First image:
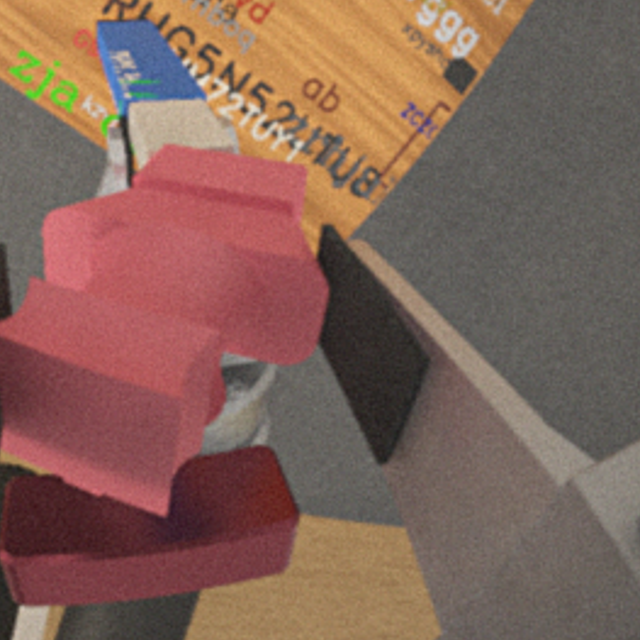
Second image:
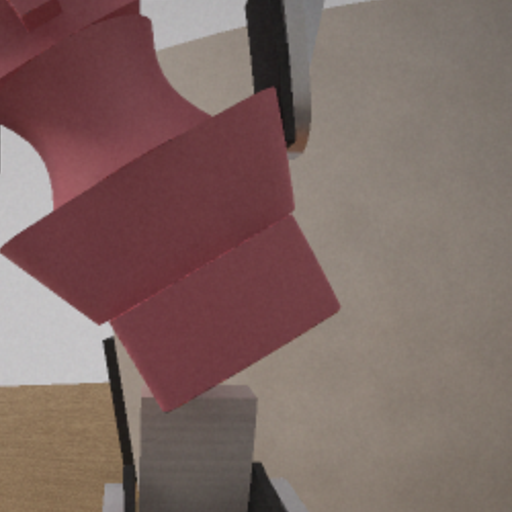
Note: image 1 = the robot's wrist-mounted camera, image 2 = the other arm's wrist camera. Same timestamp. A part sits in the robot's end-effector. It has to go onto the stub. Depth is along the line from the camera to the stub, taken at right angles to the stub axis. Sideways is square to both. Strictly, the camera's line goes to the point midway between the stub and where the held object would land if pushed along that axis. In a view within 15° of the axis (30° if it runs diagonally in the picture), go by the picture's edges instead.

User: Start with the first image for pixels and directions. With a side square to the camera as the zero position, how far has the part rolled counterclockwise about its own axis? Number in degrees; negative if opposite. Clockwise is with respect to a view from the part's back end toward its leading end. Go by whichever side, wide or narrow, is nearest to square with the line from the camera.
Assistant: 23.2

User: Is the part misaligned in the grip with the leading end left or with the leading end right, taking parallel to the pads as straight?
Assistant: Right

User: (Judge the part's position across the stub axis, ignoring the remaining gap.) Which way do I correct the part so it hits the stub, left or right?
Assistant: left

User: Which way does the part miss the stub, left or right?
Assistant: right

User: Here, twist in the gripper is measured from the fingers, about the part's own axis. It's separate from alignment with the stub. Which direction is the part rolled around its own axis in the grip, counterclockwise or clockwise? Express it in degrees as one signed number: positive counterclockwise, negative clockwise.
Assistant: 0.0

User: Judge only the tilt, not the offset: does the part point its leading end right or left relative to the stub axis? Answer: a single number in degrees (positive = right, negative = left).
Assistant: 27.5

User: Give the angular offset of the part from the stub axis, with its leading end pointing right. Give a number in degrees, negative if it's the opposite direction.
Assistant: 27.5

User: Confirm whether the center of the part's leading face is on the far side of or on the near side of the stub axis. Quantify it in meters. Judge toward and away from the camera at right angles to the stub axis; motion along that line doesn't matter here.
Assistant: Far side, 0.006 m

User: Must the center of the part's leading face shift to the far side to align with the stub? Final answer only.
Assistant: No
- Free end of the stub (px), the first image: (191, 167)
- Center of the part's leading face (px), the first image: (230, 198)
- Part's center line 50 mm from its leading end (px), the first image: (114, 375)
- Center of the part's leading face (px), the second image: (243, 349)
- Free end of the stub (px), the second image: (197, 391)
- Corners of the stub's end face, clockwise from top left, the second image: (142, 383), (247, 385), (257, 398), (140, 397)
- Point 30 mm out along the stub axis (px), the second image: (201, 196)
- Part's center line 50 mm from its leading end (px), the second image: (68, 65)
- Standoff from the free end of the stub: 0.007 m
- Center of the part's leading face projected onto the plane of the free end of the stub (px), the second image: (240, 397)
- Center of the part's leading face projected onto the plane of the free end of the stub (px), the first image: (220, 181)

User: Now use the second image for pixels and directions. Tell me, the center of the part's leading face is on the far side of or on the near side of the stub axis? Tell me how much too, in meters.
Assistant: Near side, 0.003 m

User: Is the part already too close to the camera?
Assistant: Yes
